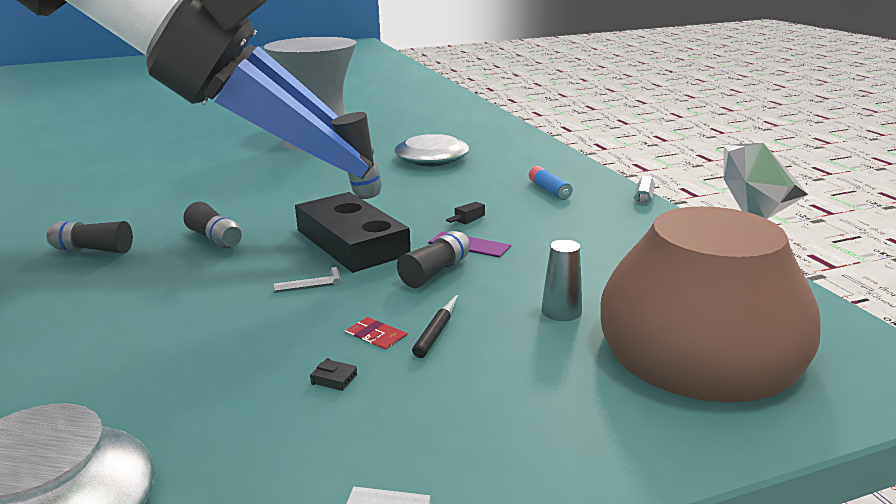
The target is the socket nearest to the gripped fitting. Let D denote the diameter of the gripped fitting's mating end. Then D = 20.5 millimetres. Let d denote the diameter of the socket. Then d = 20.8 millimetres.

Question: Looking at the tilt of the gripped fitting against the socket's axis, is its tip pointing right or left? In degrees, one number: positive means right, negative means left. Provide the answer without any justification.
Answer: +10
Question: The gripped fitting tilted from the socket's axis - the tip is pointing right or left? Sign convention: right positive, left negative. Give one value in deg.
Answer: +10
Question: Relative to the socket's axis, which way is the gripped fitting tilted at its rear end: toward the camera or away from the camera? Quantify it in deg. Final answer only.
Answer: Toward, 1°
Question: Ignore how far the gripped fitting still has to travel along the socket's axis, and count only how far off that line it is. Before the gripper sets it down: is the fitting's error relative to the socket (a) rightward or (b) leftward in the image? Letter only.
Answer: b
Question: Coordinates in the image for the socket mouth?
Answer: [376, 226]
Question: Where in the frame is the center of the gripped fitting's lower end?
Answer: [369, 194]
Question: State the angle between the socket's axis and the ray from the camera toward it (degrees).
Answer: 67°
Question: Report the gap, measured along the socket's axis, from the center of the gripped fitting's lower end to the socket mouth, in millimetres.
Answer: 24.4 mm
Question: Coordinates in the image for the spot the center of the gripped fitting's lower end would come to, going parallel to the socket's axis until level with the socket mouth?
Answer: [371, 227]
